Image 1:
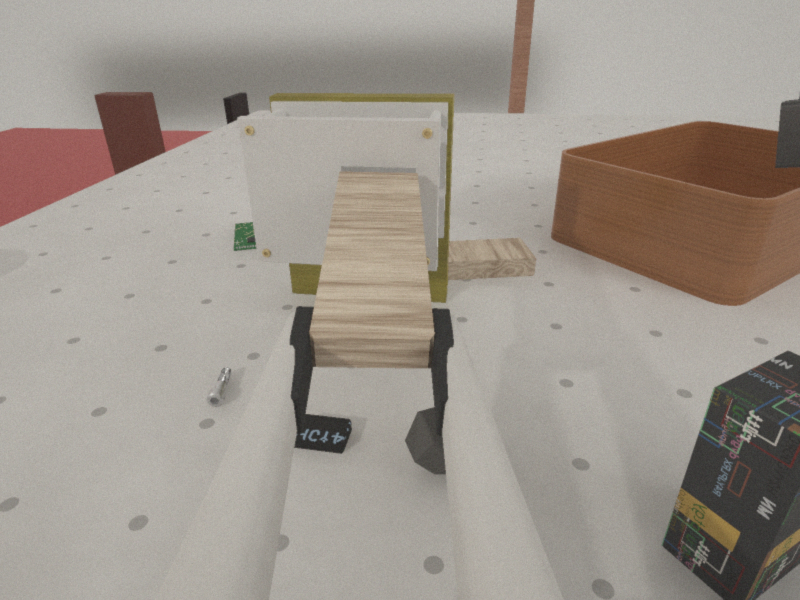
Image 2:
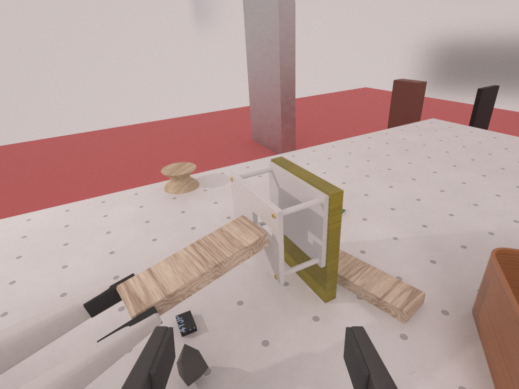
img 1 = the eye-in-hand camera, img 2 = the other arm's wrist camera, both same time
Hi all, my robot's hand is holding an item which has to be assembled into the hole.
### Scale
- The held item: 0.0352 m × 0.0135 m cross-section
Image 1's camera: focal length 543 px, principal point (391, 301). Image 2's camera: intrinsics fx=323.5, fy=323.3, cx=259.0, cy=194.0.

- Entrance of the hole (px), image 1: (378, 181)
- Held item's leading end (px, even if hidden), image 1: (378, 185)
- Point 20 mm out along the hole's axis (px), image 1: (370, 194)
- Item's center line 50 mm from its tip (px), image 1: (376, 239)
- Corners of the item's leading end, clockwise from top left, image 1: (342, 173), (414, 174), (413, 196), (343, 195)
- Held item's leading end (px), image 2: (256, 229)
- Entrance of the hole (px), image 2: (262, 226)
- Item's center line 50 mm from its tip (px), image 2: (206, 258)
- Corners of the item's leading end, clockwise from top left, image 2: (244, 216), (267, 232), (269, 242), (246, 225)
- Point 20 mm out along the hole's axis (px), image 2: (241, 233)
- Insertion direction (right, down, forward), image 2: [0.88, -0.25, 0.39]
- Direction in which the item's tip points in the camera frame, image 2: [0.78, -0.43, 0.45]
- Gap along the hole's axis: 6.0 mm
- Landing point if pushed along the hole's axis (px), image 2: (262, 226)
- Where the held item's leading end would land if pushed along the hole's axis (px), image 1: (380, 181)
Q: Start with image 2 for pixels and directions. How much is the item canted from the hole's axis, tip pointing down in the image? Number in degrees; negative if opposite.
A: -12
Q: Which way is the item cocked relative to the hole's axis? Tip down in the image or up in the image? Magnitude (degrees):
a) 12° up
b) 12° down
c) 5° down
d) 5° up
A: a
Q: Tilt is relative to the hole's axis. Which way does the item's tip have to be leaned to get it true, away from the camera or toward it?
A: Toward
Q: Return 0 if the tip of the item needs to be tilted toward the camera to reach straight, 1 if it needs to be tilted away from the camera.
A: 0
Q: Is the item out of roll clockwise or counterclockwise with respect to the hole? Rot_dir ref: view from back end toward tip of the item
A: Clockwise
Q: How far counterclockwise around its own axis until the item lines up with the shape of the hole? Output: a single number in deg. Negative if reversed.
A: 3
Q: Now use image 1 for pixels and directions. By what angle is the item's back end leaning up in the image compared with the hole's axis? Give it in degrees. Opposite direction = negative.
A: -7
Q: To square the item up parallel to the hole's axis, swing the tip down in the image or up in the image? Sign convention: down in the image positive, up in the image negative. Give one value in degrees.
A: 7
